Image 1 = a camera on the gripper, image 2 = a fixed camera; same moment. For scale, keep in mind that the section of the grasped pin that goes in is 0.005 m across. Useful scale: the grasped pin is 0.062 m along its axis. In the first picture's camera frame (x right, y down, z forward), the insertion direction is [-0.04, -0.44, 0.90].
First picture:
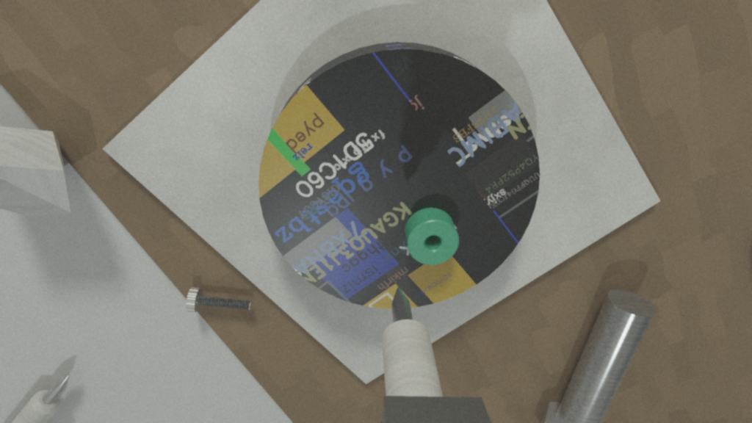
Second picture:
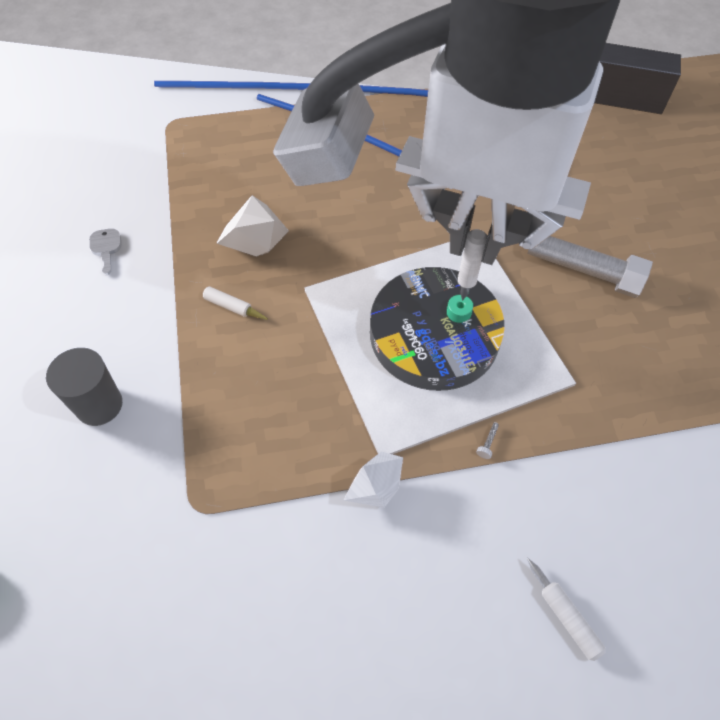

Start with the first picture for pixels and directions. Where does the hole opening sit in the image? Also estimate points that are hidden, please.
[433, 243]
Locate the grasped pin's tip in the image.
[398, 288]
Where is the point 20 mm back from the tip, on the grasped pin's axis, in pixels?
[405, 337]
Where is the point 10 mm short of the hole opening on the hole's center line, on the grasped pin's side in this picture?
[438, 260]
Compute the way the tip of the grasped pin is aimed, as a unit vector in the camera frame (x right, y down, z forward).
[-0.04, -0.44, 0.90]
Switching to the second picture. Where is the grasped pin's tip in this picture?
[462, 300]
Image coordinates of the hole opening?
[460, 304]
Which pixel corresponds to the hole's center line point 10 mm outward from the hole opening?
[462, 296]
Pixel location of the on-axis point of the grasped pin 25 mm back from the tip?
[468, 275]
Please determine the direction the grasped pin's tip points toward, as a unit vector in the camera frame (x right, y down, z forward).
[-0.01, 0.51, 0.86]
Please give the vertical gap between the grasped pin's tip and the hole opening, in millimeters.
23
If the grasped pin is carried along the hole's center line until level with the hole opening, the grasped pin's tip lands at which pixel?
[457, 320]
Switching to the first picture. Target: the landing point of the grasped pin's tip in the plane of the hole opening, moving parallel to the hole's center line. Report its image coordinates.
[392, 246]
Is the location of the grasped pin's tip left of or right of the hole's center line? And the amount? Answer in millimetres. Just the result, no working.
13 mm left
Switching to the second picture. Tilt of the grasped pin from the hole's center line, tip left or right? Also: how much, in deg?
0°
